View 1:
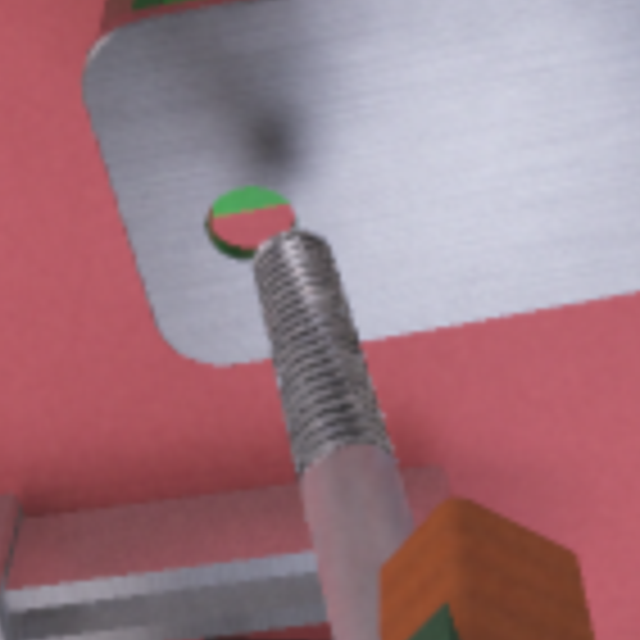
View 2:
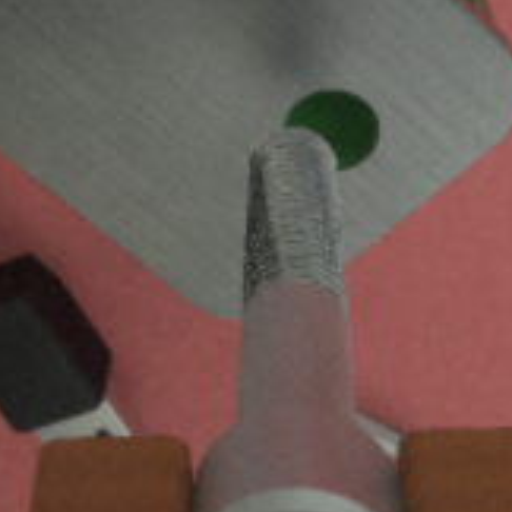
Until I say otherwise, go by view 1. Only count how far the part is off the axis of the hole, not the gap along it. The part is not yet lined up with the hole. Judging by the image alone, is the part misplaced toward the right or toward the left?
Toward the right
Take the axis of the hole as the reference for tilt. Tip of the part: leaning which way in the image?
Left
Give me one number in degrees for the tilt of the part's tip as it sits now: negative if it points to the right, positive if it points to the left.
+8°
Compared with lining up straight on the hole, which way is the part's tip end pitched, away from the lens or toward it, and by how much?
Toward the lens, 4°
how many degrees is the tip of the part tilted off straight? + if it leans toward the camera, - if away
+4°
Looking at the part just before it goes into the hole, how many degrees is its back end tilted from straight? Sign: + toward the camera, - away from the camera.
-4°
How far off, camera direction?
2.0 mm too close to the camera.
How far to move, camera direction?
2.0 mm away from the camera.
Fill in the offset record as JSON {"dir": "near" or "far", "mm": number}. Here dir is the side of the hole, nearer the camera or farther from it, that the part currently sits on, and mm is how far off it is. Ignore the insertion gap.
{"dir": "near", "mm": 2.0}
